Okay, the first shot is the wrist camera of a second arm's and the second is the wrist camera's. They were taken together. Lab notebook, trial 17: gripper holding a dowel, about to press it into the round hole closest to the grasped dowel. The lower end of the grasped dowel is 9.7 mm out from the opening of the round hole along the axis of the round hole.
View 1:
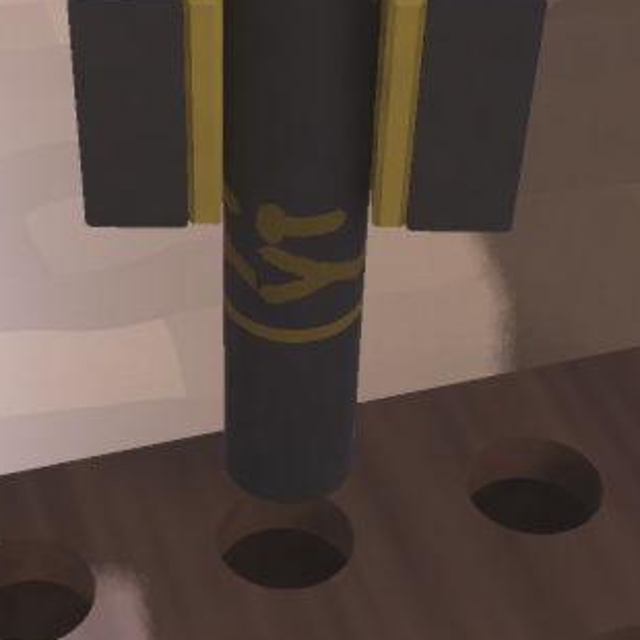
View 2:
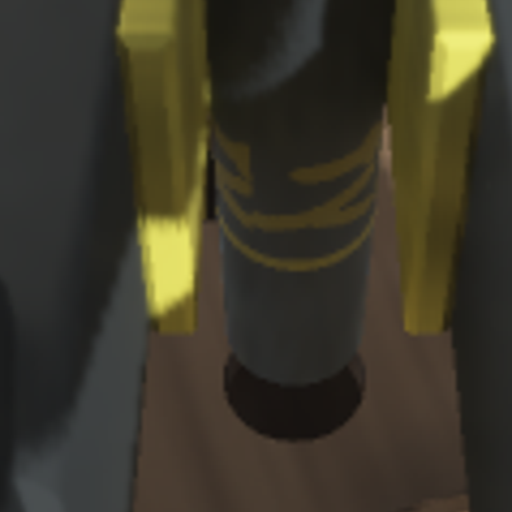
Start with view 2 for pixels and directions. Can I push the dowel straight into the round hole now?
Yes. It's lined up and straight, so push it straight in.
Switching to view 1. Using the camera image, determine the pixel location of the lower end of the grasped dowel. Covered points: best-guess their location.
(288, 457)
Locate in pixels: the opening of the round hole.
(284, 537)
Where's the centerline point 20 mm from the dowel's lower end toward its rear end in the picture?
(293, 269)
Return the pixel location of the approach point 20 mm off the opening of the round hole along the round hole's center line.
(290, 364)
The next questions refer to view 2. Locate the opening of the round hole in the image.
(294, 377)
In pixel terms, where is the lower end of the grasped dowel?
(294, 324)
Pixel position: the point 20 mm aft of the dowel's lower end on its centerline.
(297, 180)
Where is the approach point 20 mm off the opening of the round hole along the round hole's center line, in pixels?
(296, 256)
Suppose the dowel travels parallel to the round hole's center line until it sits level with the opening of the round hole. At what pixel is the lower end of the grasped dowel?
(293, 378)
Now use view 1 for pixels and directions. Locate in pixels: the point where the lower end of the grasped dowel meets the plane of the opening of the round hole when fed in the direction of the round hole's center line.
(285, 536)
